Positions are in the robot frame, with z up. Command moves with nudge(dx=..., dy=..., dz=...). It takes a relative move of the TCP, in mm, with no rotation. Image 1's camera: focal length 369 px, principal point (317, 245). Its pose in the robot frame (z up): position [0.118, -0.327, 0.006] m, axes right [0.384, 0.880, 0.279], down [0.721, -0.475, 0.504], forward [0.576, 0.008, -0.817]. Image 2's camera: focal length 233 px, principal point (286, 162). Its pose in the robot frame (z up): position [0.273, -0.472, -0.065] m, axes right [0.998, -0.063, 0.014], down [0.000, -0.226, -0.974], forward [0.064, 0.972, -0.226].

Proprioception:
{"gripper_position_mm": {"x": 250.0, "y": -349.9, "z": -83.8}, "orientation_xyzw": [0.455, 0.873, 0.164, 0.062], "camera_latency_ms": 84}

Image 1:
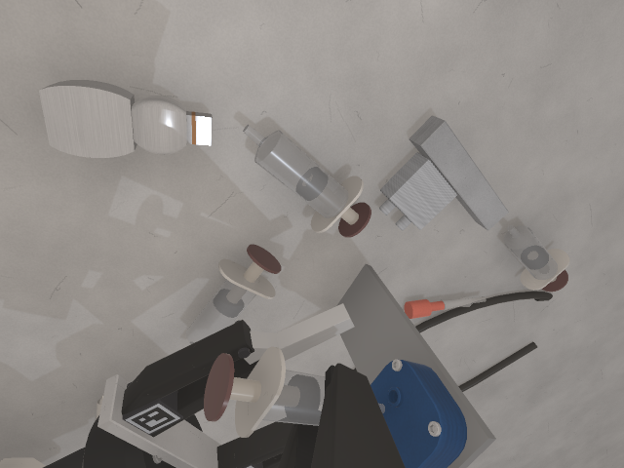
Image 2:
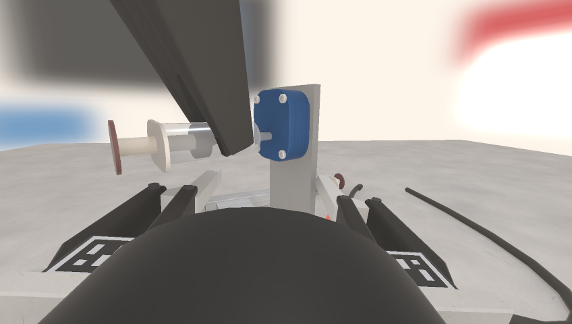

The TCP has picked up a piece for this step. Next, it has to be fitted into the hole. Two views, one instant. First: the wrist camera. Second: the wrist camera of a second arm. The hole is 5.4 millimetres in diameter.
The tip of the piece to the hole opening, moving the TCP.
nudge(dx=-4.4, dy=6.7, dz=-0.1)
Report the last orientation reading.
[0.455, 0.873, 0.164, 0.062]
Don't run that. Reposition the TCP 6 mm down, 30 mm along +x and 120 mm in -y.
nudge(dx=30.0, dy=-120.0, dz=-6.0)
